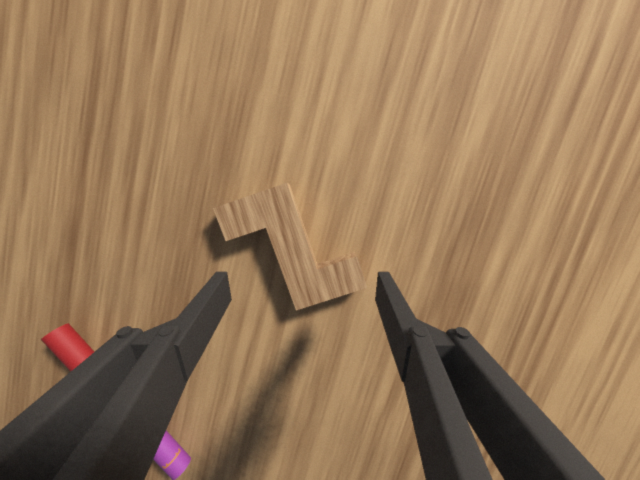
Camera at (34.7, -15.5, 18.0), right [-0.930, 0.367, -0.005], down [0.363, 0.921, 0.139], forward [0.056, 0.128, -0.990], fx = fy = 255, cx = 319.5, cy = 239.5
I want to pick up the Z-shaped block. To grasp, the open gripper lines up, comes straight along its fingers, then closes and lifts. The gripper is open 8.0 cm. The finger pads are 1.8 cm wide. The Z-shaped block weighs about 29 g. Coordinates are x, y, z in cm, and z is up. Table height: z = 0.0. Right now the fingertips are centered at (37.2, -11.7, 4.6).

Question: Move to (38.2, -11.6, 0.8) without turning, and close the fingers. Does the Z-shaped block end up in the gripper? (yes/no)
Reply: no

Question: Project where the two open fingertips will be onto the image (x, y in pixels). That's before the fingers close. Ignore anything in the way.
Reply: (237, 275) and (352, 275)
